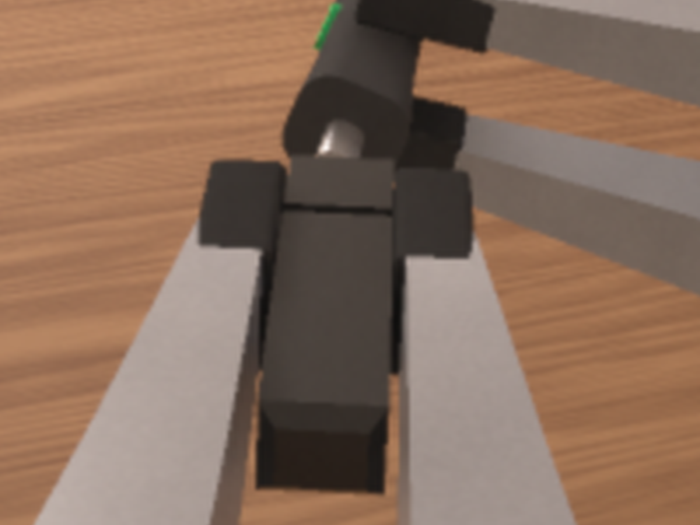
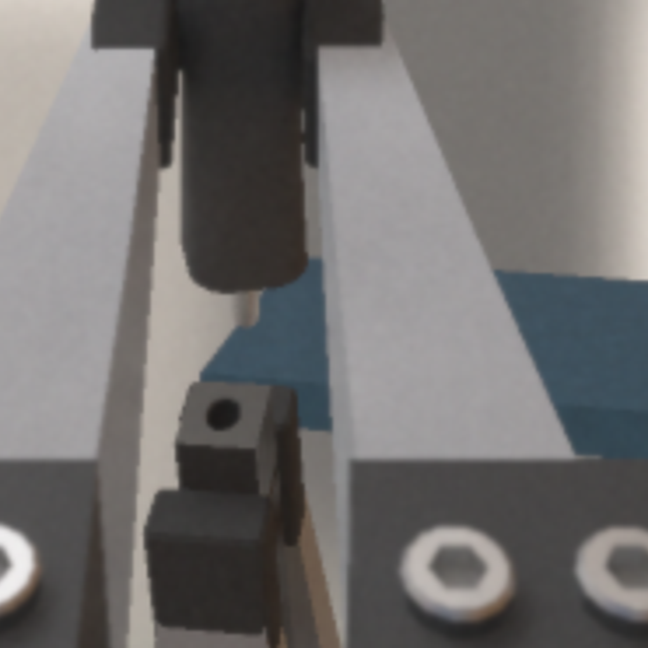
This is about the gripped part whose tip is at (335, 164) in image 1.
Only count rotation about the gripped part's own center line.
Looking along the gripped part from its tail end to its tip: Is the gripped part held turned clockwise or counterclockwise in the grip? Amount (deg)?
Counterclockwise, 11 degrees

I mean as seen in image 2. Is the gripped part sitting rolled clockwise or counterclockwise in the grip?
Counterclockwise
